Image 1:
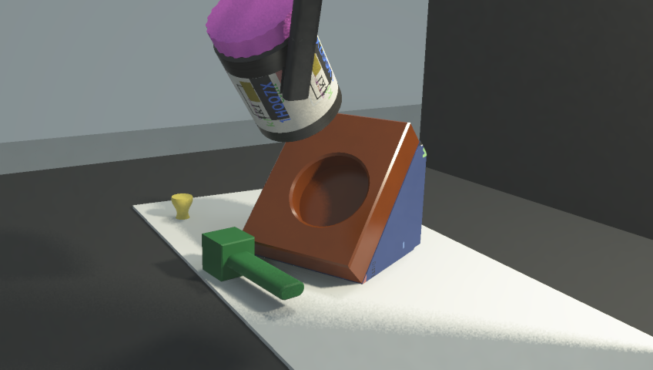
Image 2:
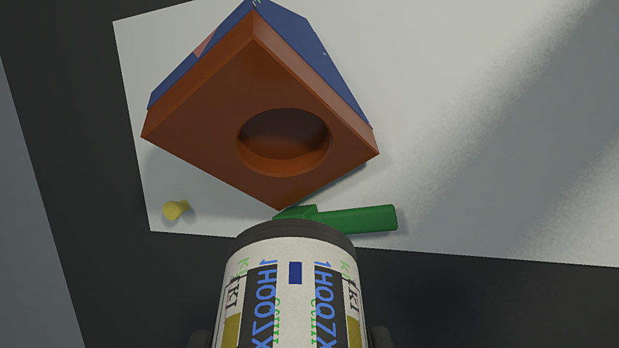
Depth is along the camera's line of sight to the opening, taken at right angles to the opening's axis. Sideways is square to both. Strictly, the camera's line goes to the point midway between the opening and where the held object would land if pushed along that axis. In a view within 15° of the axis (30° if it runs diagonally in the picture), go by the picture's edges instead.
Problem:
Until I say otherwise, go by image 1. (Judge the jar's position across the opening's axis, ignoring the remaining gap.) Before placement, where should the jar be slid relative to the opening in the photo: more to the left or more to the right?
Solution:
It should be slid more to the left.
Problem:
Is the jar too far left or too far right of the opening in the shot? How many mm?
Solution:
Right, 16.8 mm
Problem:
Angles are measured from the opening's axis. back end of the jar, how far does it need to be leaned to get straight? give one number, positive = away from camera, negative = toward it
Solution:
-4.9°
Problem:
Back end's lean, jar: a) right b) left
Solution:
a
